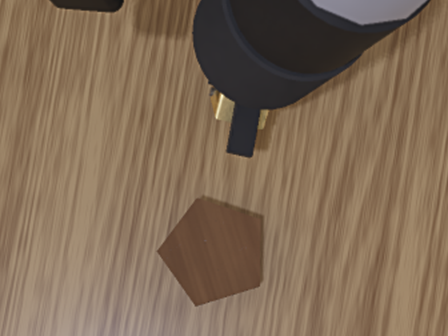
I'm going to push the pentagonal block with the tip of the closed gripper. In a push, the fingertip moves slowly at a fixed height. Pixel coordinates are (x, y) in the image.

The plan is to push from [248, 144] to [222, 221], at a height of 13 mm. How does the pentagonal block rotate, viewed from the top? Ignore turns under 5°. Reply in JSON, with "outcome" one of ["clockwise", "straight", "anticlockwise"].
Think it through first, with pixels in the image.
In the image, it goes mostly down.
The center of mass is at [213, 253].
The push's line passes through the center of mass.
Pushing down, through the center of mass, slides it with almost no turn.
Answer: {"outcome": "straight"}
